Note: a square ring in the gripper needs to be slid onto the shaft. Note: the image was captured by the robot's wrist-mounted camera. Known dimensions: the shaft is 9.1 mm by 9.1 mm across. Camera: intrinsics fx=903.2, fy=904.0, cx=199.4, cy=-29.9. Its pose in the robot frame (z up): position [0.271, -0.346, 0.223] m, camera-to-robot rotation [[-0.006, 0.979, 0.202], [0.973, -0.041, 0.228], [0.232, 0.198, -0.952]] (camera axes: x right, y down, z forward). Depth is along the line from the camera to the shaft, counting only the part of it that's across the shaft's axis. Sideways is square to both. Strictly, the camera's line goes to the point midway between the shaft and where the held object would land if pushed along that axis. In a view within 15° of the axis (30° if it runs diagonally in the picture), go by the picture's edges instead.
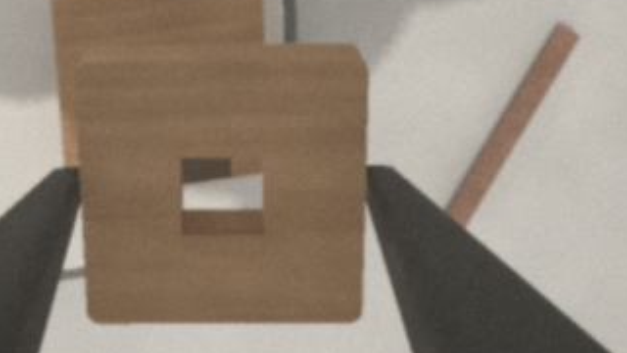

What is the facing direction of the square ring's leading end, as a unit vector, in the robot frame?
[-0.02, 0.25, -0.97]
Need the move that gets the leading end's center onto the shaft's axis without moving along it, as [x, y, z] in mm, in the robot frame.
[1.1, -0.6, 0.0]
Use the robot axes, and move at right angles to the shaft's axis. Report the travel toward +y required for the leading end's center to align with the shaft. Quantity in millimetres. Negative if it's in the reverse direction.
-0.6
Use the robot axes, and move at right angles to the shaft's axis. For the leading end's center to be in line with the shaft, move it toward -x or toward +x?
+x
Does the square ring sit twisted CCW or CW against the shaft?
It sits twisted 2° CW.
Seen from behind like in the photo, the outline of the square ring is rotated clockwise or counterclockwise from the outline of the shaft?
clockwise
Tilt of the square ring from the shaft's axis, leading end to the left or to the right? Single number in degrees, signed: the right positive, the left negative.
13
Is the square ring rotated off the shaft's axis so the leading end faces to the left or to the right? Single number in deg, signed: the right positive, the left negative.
13
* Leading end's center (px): (222, 172)
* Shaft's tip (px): (205, 156)
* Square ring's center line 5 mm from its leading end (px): (222, 186)
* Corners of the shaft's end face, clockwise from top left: (178, 135), (229, 128), (231, 176), (181, 184)
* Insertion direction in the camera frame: [-0.23, -0.20, 0.95]
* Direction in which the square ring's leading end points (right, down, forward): [0.02, -0.22, 0.97]
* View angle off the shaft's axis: 27°
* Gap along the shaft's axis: 9.4 mm
